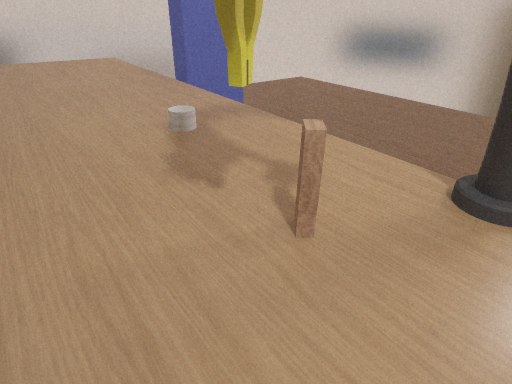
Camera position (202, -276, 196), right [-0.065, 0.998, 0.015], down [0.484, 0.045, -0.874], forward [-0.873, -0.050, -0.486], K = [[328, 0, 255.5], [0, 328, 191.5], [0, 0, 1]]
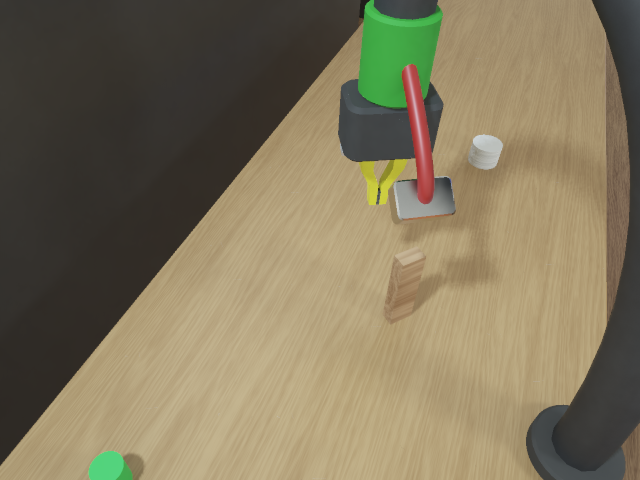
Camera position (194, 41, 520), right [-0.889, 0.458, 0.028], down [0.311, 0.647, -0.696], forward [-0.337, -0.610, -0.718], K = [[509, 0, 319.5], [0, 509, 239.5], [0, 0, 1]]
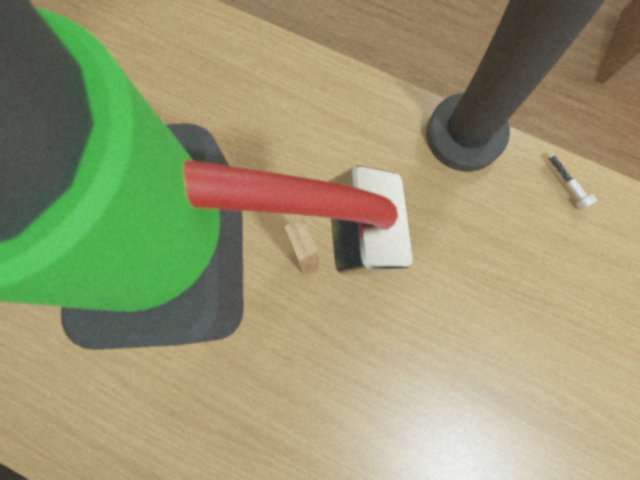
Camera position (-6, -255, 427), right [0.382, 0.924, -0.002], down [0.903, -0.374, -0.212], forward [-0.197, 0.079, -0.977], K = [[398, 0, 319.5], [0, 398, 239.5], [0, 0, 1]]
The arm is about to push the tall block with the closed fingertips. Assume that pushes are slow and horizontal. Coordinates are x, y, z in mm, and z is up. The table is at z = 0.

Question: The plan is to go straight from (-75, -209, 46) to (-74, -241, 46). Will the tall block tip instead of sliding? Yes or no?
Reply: Yes
